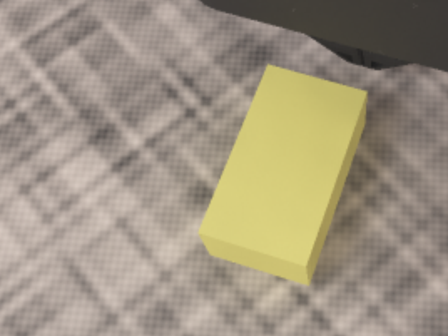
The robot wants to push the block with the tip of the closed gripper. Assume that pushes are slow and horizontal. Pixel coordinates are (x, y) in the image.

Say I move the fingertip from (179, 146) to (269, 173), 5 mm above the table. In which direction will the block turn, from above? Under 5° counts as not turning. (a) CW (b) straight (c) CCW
b
